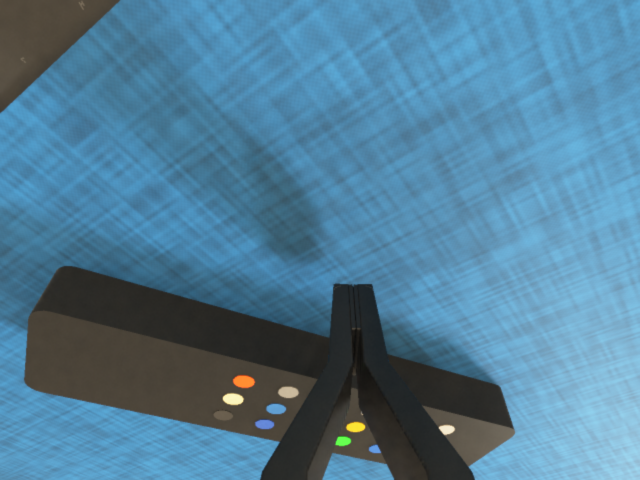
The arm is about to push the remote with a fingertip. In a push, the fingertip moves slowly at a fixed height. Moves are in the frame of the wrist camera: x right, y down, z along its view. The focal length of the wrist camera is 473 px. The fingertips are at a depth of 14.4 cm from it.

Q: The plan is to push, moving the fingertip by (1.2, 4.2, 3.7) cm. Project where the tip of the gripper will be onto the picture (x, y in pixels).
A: (375, 405)

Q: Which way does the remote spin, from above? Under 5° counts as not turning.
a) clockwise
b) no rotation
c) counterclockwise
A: a
